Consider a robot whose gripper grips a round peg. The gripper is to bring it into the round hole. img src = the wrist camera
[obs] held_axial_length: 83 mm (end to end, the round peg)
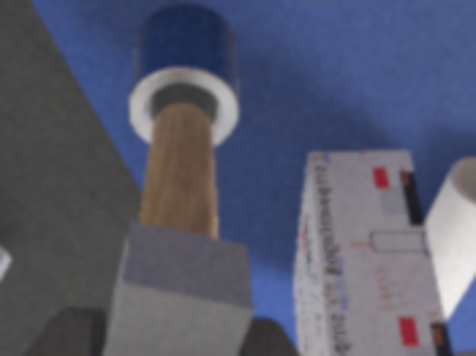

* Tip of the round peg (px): (182, 132)
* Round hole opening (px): (183, 114)
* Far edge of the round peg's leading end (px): (180, 160)
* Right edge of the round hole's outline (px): (218, 115)
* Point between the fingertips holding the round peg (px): (169, 318)
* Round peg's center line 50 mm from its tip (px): (177, 236)
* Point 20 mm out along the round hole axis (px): (180, 171)
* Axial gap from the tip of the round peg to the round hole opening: 9.5 mm
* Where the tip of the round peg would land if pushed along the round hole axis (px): (183, 105)
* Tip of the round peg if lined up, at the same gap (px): (181, 140)

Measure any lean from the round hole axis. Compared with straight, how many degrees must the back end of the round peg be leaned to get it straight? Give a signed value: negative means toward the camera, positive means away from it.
+21°

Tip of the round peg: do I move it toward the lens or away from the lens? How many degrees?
Toward the lens, 21°
